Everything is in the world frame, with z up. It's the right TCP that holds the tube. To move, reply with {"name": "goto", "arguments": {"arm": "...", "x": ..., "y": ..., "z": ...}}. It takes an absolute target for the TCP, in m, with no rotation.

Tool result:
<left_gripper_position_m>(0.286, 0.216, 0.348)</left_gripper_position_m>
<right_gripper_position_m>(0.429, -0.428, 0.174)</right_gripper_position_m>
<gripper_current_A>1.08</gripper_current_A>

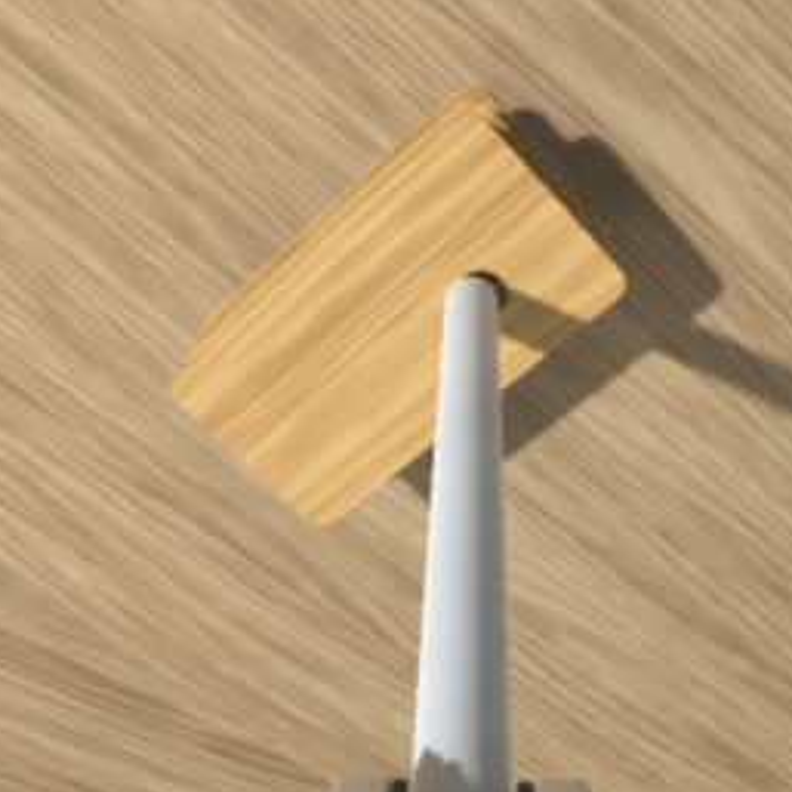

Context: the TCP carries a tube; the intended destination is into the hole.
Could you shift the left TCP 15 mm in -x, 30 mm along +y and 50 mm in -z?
{"name": "goto", "arguments": {"arm": "left", "x": 0.271, "y": 0.246, "z": 0.298}}

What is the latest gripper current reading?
1.08 A
